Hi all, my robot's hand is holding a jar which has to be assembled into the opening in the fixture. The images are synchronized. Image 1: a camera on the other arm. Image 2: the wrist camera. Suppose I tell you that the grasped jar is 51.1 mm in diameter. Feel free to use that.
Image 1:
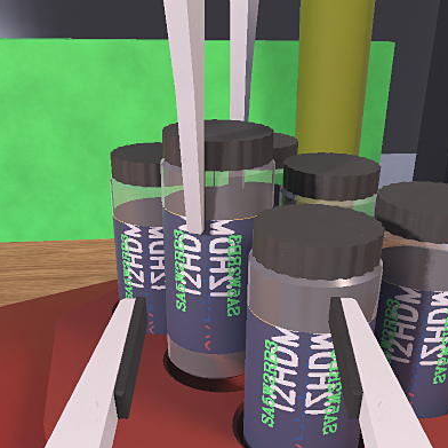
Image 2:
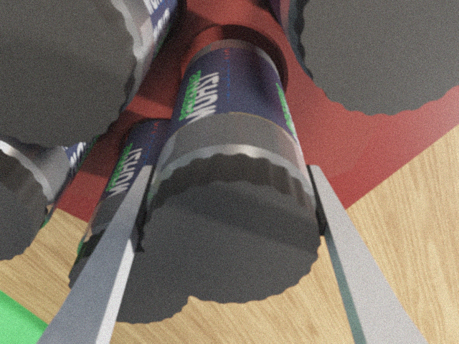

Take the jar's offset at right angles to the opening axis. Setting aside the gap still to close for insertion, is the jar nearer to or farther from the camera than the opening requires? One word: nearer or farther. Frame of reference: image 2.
farther
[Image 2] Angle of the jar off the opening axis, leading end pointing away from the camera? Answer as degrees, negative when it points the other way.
0
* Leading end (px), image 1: (217, 353)
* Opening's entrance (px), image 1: (221, 358)
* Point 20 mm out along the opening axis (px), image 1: (222, 324)
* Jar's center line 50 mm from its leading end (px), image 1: (217, 265)
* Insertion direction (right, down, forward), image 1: [-0.02, 0.89, 0.46]
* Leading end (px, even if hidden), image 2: (230, 87)
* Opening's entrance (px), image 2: (230, 81)
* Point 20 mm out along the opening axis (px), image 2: (230, 97)
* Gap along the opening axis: 2.4 mm
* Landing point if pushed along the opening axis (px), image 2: (230, 85)
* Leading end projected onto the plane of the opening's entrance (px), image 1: (217, 357)
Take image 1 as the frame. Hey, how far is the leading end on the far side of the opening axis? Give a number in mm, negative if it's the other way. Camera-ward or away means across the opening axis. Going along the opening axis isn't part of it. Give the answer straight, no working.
+0.7
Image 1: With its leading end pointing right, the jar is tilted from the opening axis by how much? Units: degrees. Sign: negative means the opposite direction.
0
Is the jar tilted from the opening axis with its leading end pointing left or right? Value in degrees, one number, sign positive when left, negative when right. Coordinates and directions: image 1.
0
